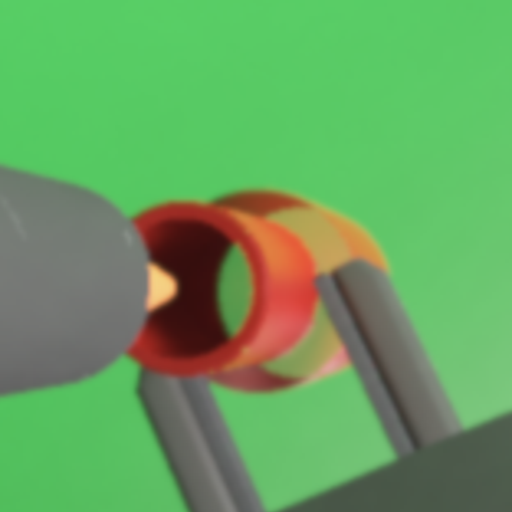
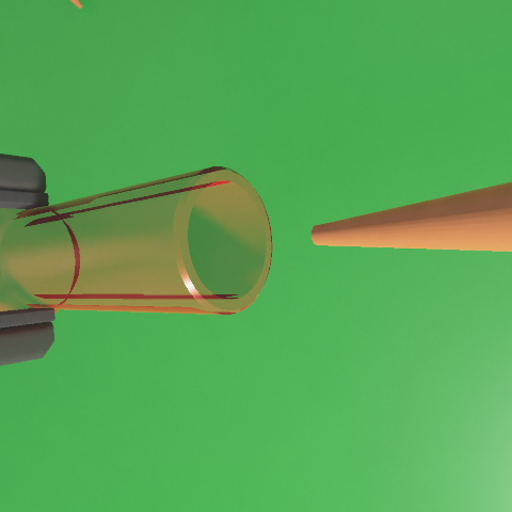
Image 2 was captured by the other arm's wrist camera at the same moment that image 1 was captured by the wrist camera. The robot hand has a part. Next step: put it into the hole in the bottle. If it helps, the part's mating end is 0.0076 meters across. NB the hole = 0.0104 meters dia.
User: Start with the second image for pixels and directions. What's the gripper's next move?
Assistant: It's lined up and straight, so guide it straight in.

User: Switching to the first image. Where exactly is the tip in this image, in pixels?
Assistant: (163, 287)

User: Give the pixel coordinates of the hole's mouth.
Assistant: (181, 288)

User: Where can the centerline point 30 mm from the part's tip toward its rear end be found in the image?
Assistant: (49, 283)

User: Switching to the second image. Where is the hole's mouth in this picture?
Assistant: (229, 239)

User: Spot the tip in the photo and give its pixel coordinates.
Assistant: (317, 235)

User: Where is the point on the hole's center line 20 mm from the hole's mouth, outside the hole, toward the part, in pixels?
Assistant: (504, 212)

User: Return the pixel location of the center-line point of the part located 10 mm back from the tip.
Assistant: (469, 220)

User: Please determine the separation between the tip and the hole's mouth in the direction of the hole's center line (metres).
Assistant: 0.0083 m

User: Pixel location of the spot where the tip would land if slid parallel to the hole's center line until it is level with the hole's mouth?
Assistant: (228, 243)

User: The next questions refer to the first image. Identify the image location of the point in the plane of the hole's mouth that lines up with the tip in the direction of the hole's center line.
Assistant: (185, 288)
